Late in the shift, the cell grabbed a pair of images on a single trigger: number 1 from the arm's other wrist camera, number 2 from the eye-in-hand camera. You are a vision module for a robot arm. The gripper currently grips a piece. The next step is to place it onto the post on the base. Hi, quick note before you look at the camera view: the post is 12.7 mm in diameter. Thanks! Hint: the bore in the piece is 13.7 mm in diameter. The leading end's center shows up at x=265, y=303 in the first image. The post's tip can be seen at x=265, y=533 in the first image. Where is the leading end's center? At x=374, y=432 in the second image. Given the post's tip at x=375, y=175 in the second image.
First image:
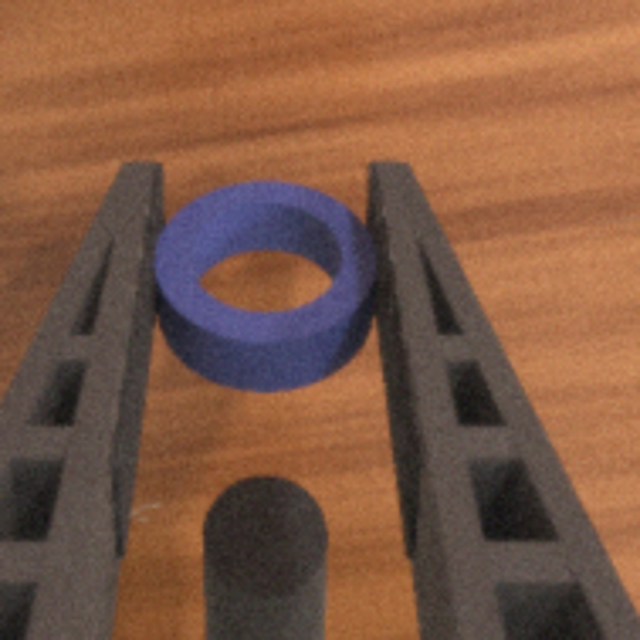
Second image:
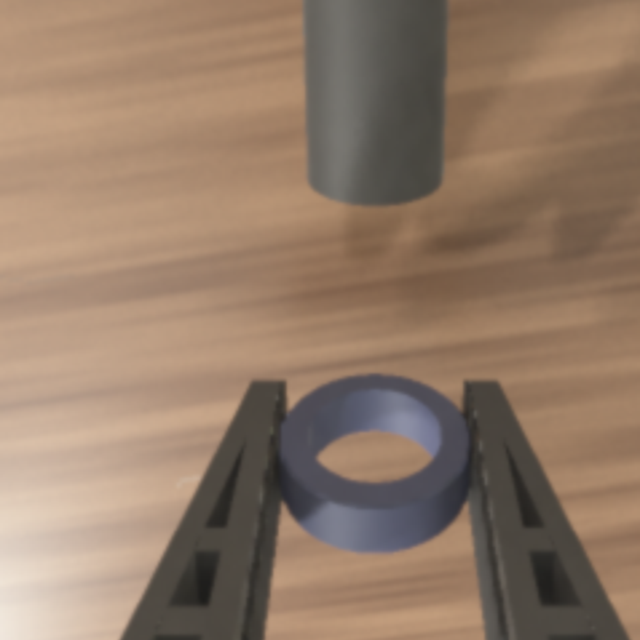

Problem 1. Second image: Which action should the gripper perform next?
It's lined up and straight, so guide it straight on.
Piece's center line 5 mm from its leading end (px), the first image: x=265, y=259
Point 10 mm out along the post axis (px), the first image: x=265, y=459
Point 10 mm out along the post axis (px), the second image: x=375, y=269
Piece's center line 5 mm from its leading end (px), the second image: x=374, y=471
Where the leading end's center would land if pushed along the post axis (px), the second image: x=374, y=175
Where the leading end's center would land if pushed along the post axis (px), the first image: x=265, y=534
